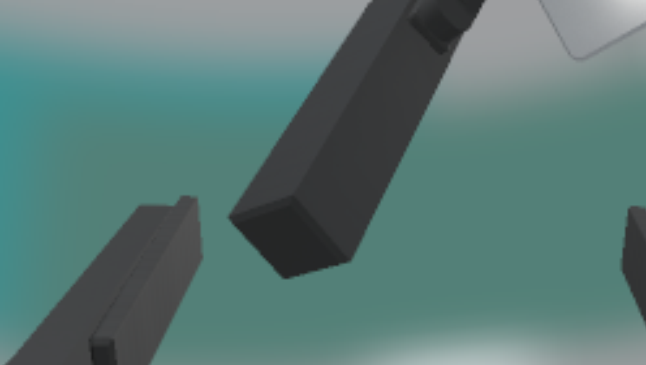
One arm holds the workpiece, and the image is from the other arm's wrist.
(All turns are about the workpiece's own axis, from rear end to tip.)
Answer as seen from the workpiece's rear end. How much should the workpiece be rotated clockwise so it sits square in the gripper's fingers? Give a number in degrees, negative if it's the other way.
9.9

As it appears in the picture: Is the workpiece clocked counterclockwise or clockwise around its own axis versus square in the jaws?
clockwise
